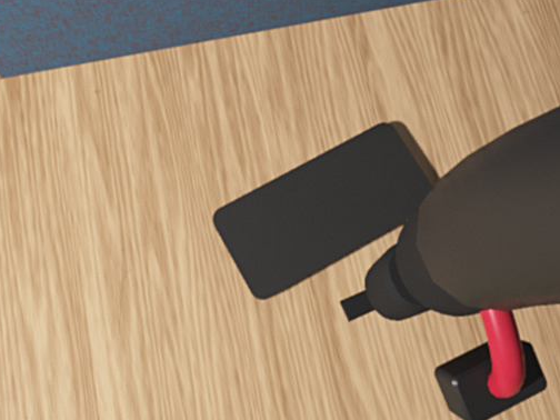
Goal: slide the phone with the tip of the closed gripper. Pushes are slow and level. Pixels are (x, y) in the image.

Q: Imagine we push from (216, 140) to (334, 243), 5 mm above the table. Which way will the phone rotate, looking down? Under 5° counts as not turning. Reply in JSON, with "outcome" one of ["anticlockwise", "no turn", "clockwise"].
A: {"outcome": "anticlockwise"}
